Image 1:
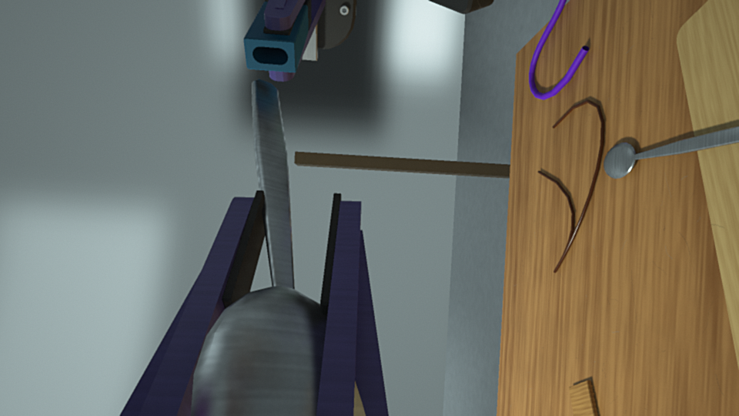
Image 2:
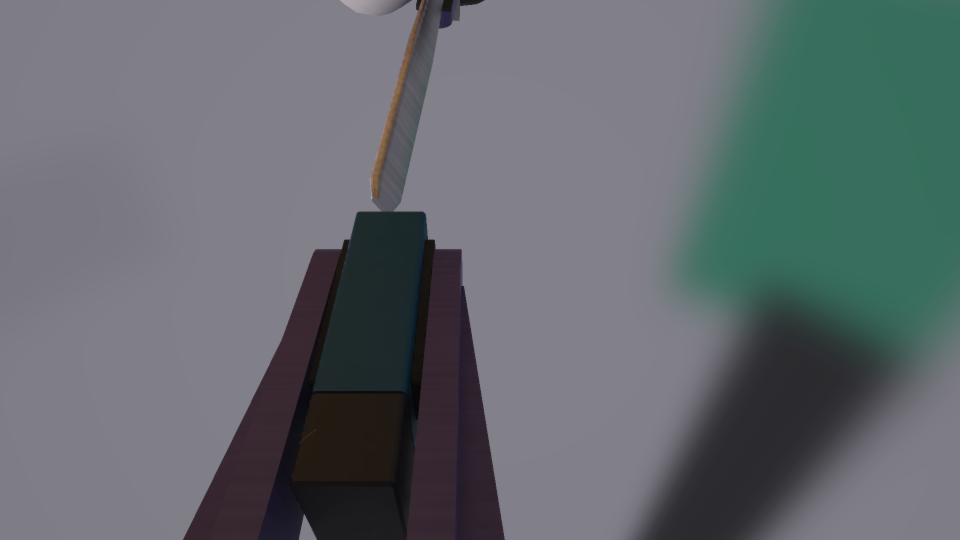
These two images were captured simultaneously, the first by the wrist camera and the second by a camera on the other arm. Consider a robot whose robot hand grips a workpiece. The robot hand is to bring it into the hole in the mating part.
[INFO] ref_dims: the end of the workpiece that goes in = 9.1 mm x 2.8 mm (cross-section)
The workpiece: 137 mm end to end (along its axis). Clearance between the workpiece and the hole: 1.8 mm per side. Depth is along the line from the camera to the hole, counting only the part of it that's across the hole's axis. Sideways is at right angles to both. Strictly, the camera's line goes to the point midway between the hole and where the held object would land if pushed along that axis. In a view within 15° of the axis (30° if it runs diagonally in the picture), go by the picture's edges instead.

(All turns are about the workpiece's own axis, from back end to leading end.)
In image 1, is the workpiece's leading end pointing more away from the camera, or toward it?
away
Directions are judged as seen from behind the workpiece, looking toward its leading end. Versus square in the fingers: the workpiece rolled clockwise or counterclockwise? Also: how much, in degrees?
clockwise, 26 deg
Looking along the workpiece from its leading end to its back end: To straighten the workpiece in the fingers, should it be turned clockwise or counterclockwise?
clockwise
